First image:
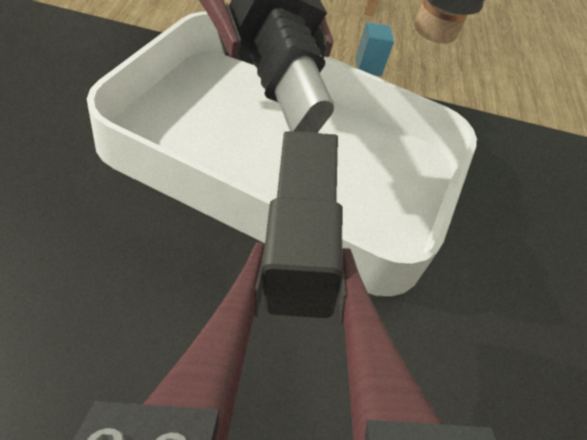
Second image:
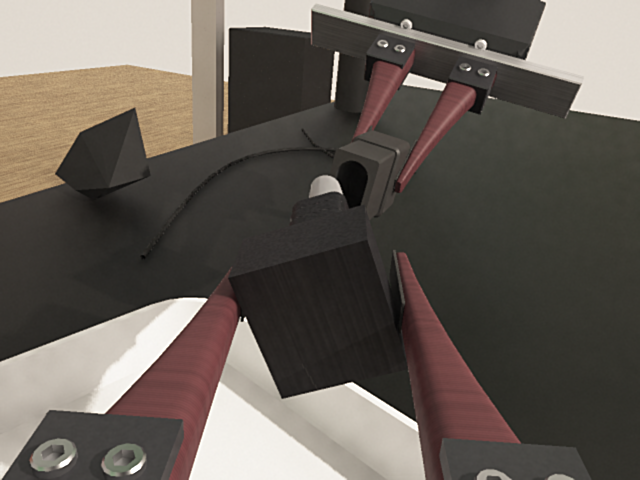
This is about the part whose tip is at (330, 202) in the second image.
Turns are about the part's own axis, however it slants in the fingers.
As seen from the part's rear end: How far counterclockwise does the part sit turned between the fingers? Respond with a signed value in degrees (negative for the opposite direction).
22

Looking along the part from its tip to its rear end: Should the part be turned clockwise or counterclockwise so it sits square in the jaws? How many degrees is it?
counterclockwise, 22 degrees

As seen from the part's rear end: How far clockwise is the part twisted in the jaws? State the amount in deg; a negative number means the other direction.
-22

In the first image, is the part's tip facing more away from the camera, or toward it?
toward

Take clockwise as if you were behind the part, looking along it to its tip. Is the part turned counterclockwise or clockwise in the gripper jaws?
counterclockwise
